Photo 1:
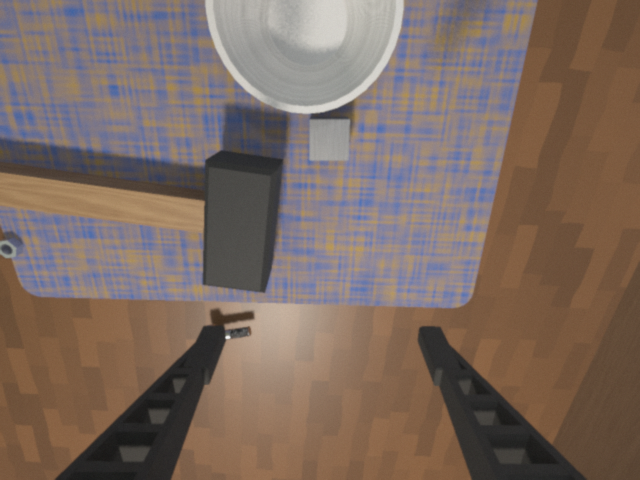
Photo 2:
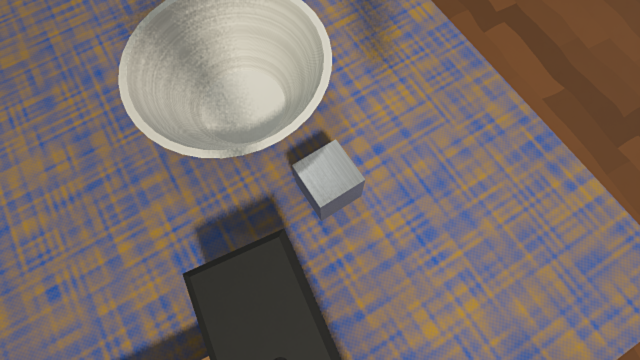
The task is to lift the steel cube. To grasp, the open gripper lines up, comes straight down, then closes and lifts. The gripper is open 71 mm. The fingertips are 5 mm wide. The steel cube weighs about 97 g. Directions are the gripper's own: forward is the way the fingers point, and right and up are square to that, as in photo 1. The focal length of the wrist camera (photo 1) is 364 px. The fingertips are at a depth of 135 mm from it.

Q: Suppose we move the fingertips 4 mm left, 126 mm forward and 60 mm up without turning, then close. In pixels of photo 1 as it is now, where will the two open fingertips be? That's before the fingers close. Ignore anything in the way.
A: (259, 129) and (373, 129)

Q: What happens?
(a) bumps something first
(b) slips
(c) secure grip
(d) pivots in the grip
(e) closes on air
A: c

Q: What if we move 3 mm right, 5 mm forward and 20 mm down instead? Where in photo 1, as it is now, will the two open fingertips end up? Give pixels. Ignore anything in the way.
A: (241, 366) and (416, 367)

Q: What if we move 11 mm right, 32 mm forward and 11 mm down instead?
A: (269, 309) and (423, 309)

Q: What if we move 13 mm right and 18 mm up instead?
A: (256, 291) and (459, 291)

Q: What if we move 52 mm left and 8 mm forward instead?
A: (97, 320) and (278, 320)
